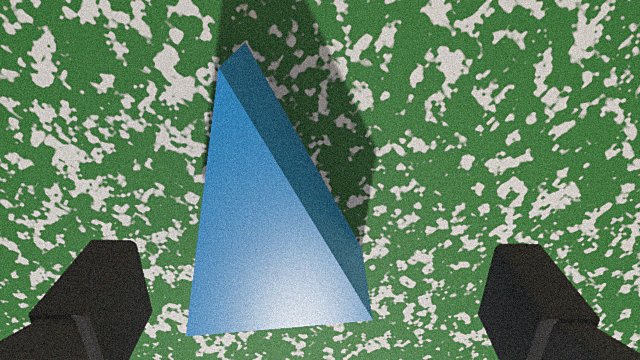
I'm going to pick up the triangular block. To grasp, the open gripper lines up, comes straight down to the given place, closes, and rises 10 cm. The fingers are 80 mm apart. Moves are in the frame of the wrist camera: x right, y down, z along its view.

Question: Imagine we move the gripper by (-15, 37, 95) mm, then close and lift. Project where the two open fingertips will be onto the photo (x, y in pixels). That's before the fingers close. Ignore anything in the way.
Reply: (201, 308) and (371, 309)

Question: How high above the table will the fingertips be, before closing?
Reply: 12 mm

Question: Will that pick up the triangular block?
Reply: No.

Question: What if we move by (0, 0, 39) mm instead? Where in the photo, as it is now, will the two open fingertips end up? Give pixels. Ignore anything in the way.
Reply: (196, 250) and (437, 252)

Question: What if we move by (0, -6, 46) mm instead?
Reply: (202, 229) and (431, 231)

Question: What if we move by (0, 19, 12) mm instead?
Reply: (165, 340) and (466, 342)

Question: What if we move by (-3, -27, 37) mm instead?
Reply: (186, 169) and (430, 172)
